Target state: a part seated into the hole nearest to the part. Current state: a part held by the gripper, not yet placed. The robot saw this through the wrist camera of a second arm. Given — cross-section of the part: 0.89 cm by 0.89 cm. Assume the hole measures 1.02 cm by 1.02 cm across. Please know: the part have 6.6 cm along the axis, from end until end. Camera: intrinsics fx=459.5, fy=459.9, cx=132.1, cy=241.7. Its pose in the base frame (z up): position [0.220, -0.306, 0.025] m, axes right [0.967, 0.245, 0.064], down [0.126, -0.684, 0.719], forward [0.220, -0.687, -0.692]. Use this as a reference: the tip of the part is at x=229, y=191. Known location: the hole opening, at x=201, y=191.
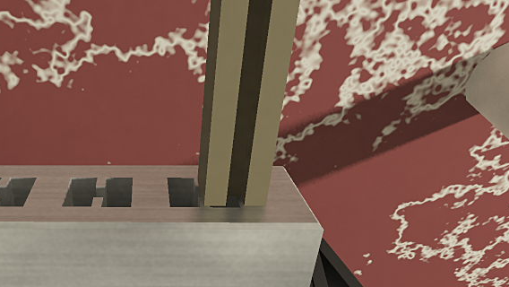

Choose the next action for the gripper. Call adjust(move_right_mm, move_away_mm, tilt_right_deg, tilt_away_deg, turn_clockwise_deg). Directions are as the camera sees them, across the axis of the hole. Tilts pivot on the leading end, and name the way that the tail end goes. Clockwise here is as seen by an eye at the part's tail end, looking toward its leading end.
adjust(-4.3, -0.4, 0, 0, 1)

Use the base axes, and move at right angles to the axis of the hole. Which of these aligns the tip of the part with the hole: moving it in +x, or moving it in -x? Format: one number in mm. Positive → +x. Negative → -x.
-4.1

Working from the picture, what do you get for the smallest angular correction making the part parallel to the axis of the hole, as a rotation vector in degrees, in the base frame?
[0, 0, 0]

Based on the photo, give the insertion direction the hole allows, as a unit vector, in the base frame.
[0.23, -0.94, 0.23]

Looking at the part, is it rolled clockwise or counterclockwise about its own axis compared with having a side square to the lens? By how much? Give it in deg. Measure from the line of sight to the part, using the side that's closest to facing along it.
Counterclockwise, 12°

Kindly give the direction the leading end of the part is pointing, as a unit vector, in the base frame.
[0.23, -0.94, 0.23]
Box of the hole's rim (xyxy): [167, 177, 239, 207]
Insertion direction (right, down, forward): [0.01, 0.84, 0.54]
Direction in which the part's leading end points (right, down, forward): [0.01, 0.84, 0.54]

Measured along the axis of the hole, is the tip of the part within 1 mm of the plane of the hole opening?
Yes
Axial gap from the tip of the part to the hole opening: 0.2 mm
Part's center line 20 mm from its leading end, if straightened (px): x=246, y=52
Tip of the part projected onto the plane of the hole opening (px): x=229, y=192
